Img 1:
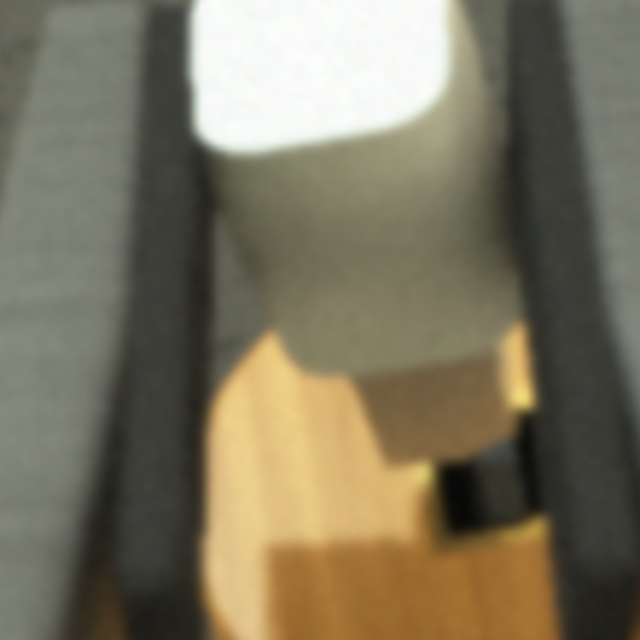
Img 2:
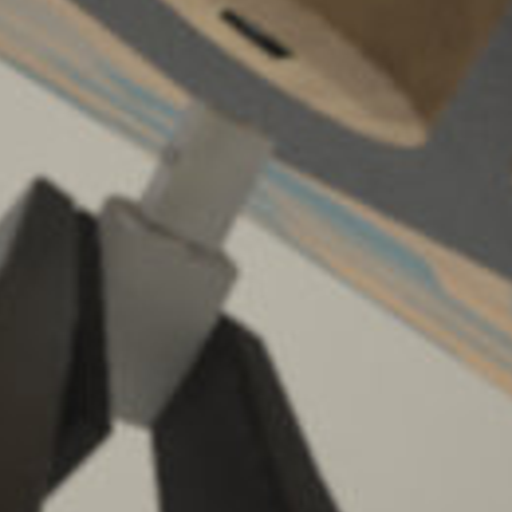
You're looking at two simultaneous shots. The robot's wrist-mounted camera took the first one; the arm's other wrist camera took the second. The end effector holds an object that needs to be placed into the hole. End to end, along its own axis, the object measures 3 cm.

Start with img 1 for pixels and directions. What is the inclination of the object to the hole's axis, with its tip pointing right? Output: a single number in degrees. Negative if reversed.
10

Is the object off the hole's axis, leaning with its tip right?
yes

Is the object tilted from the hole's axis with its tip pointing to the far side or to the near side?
near side

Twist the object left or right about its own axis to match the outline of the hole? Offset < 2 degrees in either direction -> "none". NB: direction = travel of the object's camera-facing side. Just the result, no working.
right

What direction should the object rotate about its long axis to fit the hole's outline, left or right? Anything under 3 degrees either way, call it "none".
right

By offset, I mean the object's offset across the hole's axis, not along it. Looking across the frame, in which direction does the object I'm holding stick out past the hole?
To the left.

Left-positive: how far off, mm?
3 mm
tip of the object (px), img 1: (449, 403)
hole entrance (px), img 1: (499, 465)
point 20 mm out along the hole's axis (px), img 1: (492, 275)
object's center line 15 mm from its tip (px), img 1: (388, 234)
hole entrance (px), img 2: (254, 34)
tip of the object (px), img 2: (232, 116)
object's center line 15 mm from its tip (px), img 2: (159, 256)
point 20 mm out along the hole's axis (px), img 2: (133, 210)
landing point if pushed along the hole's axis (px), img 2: (276, 51)
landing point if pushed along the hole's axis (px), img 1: (453, 469)

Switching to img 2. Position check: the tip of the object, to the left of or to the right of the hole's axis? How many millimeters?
right, 3 mm

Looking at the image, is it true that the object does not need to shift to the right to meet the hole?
Yes
